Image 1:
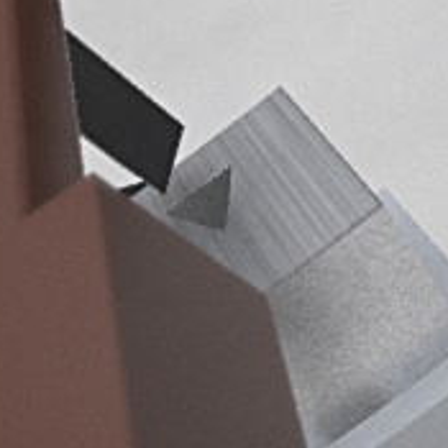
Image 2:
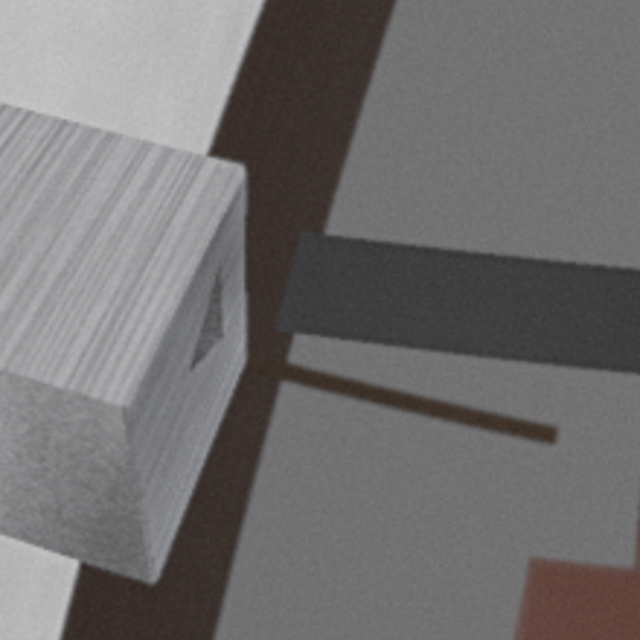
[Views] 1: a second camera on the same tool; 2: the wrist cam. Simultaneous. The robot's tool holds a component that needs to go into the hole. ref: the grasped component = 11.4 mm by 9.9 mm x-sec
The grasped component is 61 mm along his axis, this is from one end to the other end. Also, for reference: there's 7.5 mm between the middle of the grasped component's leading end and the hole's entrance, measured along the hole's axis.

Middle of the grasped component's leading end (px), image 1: [157, 163]
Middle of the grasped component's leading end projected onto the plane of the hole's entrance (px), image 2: [226, 277]
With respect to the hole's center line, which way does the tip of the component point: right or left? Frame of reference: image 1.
Right
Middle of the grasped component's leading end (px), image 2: [295, 295]
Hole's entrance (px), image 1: [207, 202]
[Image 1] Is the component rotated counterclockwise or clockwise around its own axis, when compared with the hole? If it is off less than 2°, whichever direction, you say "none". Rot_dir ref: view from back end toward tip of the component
Clockwise
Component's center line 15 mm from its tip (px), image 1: [88, 109]
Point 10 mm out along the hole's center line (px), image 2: [304, 348]
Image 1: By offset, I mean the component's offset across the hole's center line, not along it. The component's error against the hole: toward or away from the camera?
Away
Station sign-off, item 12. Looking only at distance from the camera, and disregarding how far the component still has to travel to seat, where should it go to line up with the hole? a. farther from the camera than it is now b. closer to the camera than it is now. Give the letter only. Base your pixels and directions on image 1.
b
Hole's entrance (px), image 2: [211, 324]
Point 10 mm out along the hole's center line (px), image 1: [173, 162]
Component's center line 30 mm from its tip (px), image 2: [586, 330]
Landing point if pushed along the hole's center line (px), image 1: [183, 192]
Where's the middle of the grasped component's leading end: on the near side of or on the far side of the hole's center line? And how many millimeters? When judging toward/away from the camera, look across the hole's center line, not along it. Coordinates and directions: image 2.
Far side, 1 mm
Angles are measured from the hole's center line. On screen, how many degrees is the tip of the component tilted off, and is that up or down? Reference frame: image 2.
6°, down
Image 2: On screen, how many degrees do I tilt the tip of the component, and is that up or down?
6°, up
